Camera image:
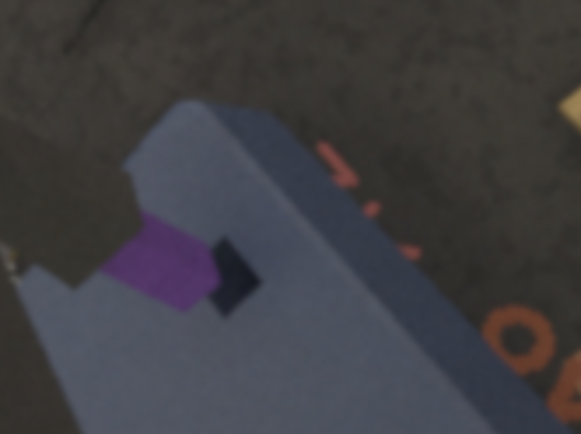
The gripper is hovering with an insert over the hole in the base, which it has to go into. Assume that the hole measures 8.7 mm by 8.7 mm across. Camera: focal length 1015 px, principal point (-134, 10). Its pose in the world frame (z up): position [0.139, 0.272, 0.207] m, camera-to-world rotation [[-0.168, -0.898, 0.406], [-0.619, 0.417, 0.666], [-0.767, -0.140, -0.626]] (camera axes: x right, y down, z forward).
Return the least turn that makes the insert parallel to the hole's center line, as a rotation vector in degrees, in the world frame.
[10, -27, 0]
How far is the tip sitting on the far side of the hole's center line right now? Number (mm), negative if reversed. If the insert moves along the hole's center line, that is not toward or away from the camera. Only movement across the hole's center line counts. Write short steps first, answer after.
Tip at (196, 278), hole at (224, 277)
Gap along the axis ≈ 5.2 mm
Pushed straight in, it lands at (216, 277)
Its miss has a component of 8.0 px farther from the camera
Scale that way ≈ 6.06 px/mm
Offset = 8.0 / 6.06 = 1.3 mm
Final answer: 1.3
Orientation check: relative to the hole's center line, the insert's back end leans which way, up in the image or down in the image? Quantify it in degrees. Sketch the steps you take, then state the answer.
Tip at (196, 278)
30 mm back along its center line: (29, 194)
If it were straight, that would be at (63, 284)
The difference has a component of 94.3 px up in the image
At about 7.77 px/mm, that's 94.3 / 7.77 = 12.1 mm
Its back end leans asin(12.1 / 30) = 24° that way, so its tip points down in the image
Final answer: Up, 24 deg
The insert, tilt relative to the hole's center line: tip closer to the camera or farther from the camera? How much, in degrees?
Closer, 16 deg
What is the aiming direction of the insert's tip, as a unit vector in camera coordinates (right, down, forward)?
[0.85, 0.45, 0.26]
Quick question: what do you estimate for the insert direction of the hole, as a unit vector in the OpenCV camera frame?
[0.77, 0.14, 0.63]
